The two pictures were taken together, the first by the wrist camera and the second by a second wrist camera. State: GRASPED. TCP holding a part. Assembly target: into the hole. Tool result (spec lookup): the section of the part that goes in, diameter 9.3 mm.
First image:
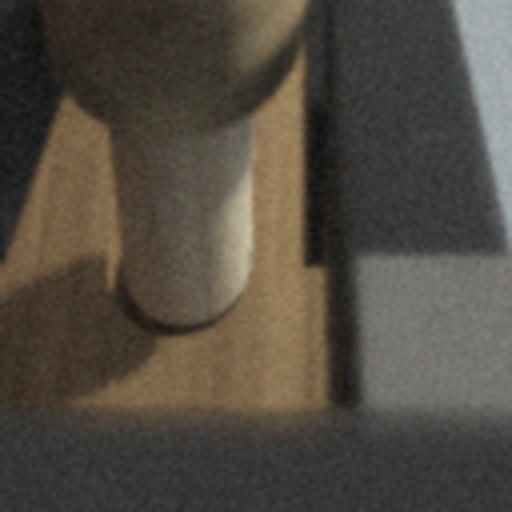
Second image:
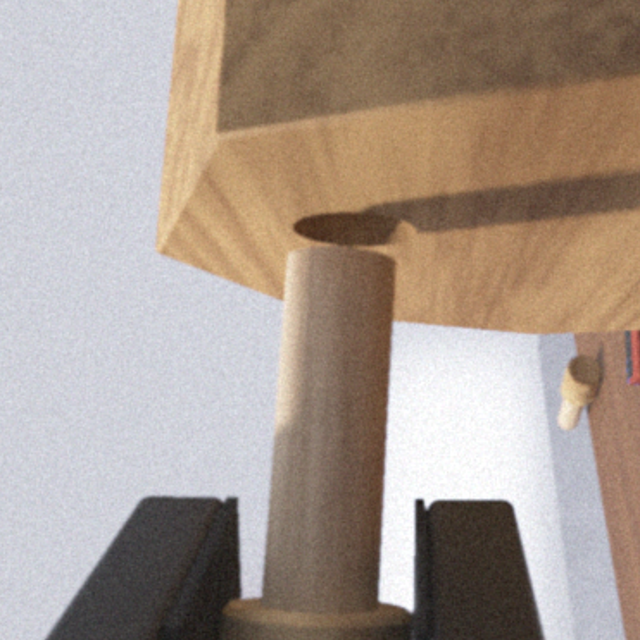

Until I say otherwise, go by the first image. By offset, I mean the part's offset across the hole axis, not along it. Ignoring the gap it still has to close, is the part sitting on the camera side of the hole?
Yes
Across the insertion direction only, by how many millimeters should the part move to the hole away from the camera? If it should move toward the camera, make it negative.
+1 mm
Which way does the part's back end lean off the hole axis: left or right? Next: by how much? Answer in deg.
right, 1 deg
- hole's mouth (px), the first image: (179, 259)
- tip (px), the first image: (187, 257)
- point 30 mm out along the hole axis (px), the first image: (155, 18)
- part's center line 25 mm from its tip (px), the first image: (178, 56)
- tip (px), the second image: (342, 260)
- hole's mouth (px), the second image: (354, 230)
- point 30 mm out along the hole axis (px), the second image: (341, 587)
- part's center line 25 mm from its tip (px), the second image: (322, 563)
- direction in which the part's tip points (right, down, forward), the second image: [0.04, -0.97, 0.24]
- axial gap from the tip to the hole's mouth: 3 mm
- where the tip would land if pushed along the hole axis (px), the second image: (343, 226)
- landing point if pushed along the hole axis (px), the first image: (188, 277)
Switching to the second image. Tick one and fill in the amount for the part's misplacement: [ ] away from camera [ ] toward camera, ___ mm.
Toward camera, 1 mm
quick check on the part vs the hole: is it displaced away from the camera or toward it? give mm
toward the camera, 1 mm
